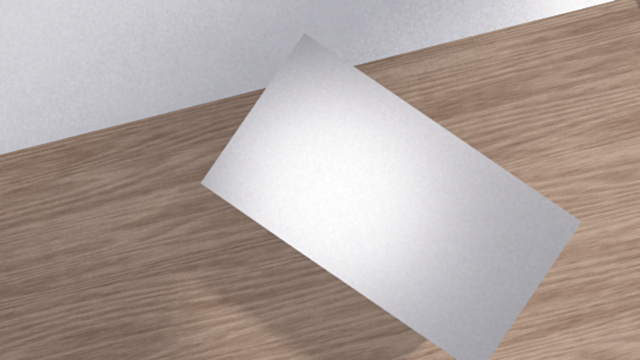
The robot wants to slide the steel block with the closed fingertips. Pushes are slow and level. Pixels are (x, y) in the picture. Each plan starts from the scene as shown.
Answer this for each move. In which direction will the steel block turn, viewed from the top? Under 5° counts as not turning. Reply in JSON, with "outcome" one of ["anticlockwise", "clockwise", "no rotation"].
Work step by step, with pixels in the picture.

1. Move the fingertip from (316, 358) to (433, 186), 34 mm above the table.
Center of mass: (381, 200)
Looking along the push, its line passes 13 mm right of the center of mass.
Pushing on the right turns it counterclockwise.
Answer: {"outcome": "anticlockwise"}

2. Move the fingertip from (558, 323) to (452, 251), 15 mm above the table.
Center of mass: (381, 200)
The line of the push goes through the center of mass.
That leaves almost no lever to turn it.
Answer: {"outcome": "no rotation"}

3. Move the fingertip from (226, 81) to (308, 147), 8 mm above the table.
Center of mass: (381, 200)
Looking along the push, its line passes 1 mm right of the center of mass.
That leaves almost no lever to turn it.
Answer: {"outcome": "no rotation"}
